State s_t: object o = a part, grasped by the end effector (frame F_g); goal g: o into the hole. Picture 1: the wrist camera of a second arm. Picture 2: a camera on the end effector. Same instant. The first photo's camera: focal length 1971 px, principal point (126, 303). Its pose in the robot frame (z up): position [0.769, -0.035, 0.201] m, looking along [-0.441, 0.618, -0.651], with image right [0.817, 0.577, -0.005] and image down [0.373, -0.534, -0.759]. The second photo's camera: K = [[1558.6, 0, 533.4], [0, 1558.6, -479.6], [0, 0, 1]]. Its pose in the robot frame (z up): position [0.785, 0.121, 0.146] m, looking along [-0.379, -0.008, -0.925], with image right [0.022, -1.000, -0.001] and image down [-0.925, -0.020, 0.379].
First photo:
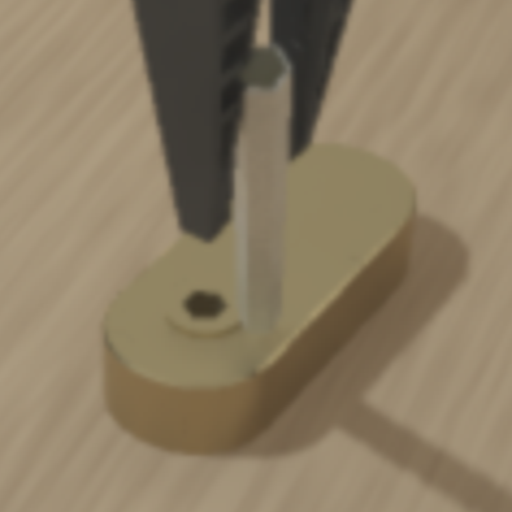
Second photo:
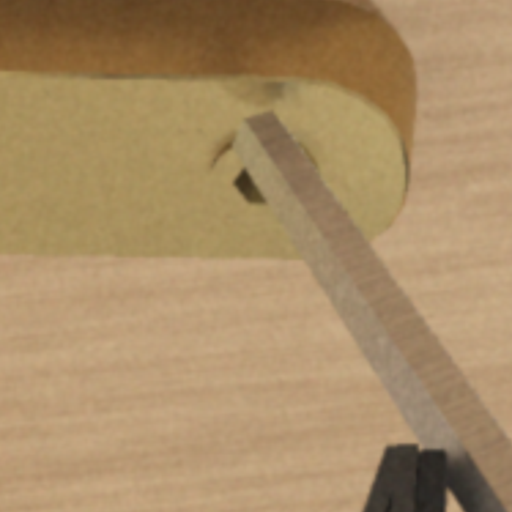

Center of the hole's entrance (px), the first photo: (205, 305)
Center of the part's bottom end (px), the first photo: (259, 316)
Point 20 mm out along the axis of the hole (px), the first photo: (208, 195)
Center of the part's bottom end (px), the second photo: (259, 136)
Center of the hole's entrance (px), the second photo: (264, 183)
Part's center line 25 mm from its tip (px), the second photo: (341, 258)
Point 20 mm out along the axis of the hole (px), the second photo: (231, 341)
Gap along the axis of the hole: 2.8 mm
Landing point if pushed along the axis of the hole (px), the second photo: (263, 117)
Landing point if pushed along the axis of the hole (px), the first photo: (258, 331)
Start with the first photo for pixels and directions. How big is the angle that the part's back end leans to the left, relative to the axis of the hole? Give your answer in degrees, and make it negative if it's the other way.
1
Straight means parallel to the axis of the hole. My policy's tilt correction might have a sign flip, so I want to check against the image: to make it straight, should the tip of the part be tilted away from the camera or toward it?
The tip should be tilted toward the camera.
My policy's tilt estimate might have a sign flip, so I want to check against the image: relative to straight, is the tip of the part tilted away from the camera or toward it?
The tip is tilted away from the camera.
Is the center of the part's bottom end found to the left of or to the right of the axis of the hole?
Right
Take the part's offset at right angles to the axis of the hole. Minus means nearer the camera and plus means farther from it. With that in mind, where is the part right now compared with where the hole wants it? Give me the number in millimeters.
-5.2 mm
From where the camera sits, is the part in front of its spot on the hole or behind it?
in front
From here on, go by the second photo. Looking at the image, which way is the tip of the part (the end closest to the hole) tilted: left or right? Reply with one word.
left
